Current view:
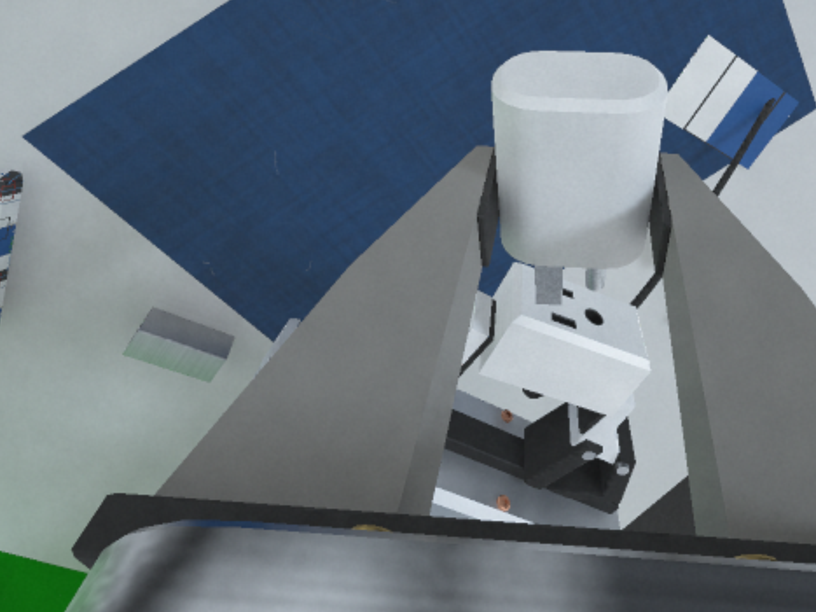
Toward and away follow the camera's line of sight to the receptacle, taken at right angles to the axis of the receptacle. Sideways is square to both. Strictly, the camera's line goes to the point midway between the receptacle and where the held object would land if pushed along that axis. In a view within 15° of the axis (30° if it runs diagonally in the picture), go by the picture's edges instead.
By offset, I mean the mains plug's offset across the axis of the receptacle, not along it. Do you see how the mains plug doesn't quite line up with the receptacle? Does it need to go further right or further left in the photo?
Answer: It needs to go further right.

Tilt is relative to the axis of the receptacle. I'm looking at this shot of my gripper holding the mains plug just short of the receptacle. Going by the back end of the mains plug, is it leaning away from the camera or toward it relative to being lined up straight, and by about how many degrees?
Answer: Toward the camera, 20°

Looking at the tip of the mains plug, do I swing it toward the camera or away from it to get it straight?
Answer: Toward

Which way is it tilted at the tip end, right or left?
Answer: right

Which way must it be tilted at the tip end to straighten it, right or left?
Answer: left

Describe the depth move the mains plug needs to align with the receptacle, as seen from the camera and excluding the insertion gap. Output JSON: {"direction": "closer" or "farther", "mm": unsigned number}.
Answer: {"direction": "farther", "mm": 27}

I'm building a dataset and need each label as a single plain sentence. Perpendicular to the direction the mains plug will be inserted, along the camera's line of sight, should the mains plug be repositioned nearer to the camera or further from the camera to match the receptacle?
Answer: It should be repositioned further from the camera.

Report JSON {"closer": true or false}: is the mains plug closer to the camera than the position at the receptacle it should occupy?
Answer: {"closer": true}
